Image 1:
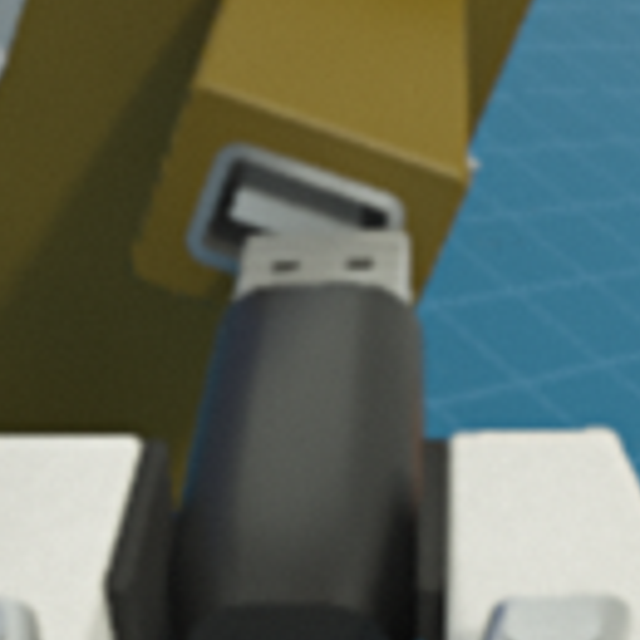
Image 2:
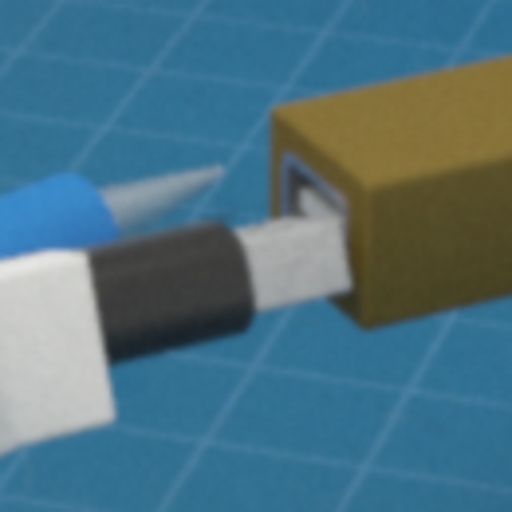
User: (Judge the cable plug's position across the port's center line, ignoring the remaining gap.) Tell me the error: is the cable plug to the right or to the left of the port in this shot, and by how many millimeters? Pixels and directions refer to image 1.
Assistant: To the right, 3 millimeters
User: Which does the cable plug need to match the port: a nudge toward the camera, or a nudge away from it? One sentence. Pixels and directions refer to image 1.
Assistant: It needs a nudge toward the camera.
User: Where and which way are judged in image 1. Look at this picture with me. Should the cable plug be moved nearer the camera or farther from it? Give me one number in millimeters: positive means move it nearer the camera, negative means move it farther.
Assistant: +3 mm
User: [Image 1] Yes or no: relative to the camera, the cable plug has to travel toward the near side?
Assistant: Yes
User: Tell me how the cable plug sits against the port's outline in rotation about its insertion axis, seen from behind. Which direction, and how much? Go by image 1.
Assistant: Counterclockwise, 23 degrees
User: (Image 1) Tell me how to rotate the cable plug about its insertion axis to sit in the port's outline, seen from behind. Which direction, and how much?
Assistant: Clockwise, 23 degrees
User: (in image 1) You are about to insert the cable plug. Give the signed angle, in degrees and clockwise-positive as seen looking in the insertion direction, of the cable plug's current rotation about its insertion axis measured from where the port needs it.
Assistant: -23°
